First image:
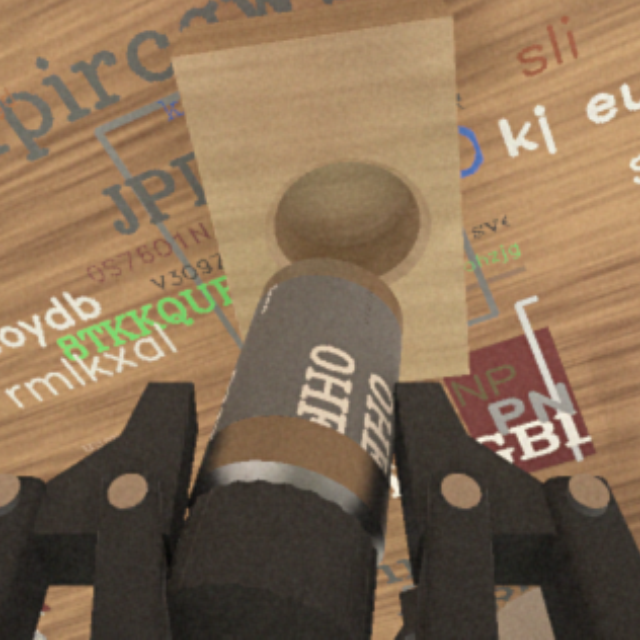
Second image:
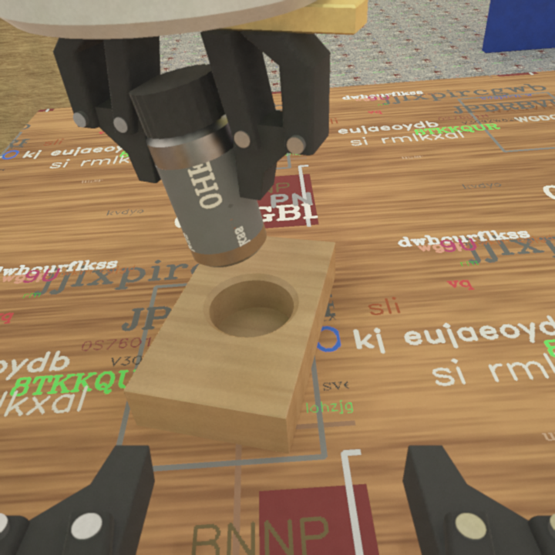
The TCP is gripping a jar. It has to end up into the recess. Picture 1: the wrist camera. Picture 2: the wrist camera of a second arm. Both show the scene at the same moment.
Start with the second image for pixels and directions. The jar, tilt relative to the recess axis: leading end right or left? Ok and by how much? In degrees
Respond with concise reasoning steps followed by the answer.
Leading end at (231, 248)
50 mm back along its center line: (179, 100)
If it were straight, that would be at (209, 99)
The difference has a component of 30.8 px left
At about 3.64 px/mm, that's 30.8 / 3.64 = 8.5 mm
Its tail end leans asin(8.5 / 50) = 10° that way, so its leading end points right
So: Right, 10 deg
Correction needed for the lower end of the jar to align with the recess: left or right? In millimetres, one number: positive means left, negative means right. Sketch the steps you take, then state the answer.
Leading end at (231, 248), recess at (250, 303)
Gap along the axis ≈ 23.6 mm
Pushed straight in, it lands at (239, 301)
Its miss has a component of 11.5 px left
Scale that way ≈ 2.78 px/mm
Offset = 11.5 / 2.78 = 4.1 mm
So: -4.1
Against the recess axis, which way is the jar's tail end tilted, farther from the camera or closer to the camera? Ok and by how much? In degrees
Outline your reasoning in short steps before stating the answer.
If it were straight, the jar would be seen about 55° from end-on
It's seen about 61° from end-on
Its tail end leans 61 - 55 = 6° farther from the camera, so its leading end points closer to the camera
So: Farther, 6 deg
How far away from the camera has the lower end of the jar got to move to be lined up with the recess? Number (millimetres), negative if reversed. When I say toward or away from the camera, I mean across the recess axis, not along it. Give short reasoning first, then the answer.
The second image: leading end at (231, 248), recess at (250, 303)
The first image: leading end at (331, 309), recess at (347, 230)
Let g be the gap along the axis, d the offset away from the second image's camera, and s the offset to the right in the second image
s ≈ -4.1 mm
In the second image it looks 18.9 mm out along the axis: 0.75 g + 0.66 d + 0.01 s = 18.9
In the first image it looks 13.5 mm out along the axis: 0.57 g - 0.75 d - 0.32 s = 13.5
Solving: g = 23.7 mm, d = 1.8 mm
So: -1.8
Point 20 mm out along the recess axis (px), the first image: (355, 293)
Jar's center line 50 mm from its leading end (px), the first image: (269, 594)
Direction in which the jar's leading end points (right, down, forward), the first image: [0.19, -0.48, 0.86]
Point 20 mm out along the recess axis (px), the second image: (245, 258)
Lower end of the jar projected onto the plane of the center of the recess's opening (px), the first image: (326, 233)
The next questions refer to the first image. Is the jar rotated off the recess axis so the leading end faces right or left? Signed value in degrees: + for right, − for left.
11
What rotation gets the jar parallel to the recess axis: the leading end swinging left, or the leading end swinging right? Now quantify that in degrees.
Left, 11 deg
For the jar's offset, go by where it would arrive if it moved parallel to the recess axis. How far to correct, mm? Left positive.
-4.5 mm
